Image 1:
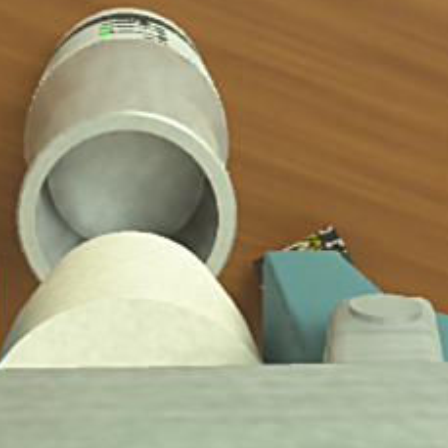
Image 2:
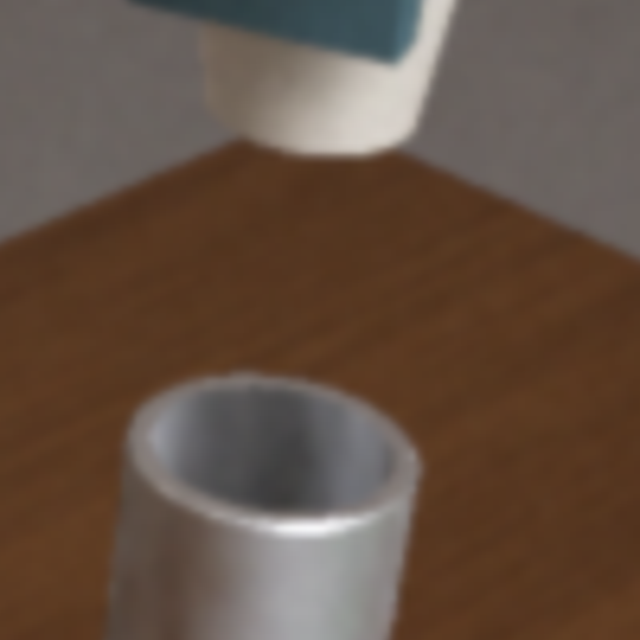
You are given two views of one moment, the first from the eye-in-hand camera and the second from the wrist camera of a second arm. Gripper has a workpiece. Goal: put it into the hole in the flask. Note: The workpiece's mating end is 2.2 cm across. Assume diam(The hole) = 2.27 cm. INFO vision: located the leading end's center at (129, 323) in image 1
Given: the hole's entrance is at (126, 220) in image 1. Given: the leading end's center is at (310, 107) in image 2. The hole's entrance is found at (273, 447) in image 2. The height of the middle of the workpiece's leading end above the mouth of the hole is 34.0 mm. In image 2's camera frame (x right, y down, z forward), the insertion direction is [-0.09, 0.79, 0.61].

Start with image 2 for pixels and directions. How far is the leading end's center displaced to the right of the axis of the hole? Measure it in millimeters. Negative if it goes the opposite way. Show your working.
Leading end at (310, 107), hole at (273, 447)
Gap along the axis ≈ 34.0 mm
Pushed straight in, it lands at (261, 445)
Its miss has a component of 11.8 px to the left
Scale that way ≈ 10.78 px/mm
Offset = 11.8 / 10.78 = 1.1 mm
Final answer: -1.1
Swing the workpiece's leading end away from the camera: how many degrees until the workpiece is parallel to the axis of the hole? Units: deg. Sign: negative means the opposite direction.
0
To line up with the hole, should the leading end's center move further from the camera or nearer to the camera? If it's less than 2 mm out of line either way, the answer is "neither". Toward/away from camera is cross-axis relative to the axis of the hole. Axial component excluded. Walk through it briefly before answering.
Image 2: leading end at (310, 107), hole at (273, 447)
Image 1: leading end at (129, 323), hole at (126, 220)
Let g be the gap along the axis, d the offset away from image 2's camera, and s the offset to the right in image 2
s ≈ -1.1 mm
In image 2 it looks 29.3 mm out along the axis: 0.86 g + 0.51 d = 29.3
In image 1 it looks 0.2 mm across the axis (right is positive): -0.97 d - 0.25 s = 0.2
Solving: g = 34.0 mm, d = 0.1 mm
Final answer: neither
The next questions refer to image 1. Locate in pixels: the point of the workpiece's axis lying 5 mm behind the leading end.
(129, 342)
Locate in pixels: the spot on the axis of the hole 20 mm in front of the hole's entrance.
(127, 268)
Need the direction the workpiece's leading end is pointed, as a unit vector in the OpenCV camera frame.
[-0.02, -0.25, 0.97]
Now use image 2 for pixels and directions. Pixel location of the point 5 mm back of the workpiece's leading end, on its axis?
(317, 53)
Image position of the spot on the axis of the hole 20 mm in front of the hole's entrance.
(301, 254)
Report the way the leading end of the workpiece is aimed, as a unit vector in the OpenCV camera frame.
[-0.08, 0.79, 0.61]
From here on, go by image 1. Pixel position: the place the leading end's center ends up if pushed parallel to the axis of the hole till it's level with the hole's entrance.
(128, 228)
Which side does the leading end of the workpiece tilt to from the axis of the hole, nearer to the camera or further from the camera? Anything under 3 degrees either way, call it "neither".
neither
